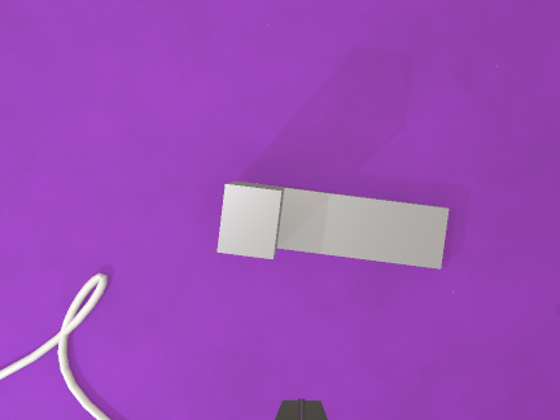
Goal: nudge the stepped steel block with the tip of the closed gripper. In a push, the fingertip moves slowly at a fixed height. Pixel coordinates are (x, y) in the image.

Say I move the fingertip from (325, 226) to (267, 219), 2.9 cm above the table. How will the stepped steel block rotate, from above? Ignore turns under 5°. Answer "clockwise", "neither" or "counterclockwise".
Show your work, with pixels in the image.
In the image, it goes mostly left.
The center of mass is at (296, 221).
The push's line passes through the center of mass.
Pushing left, through the center of mass, slides it with almost no turn.
Answer: neither
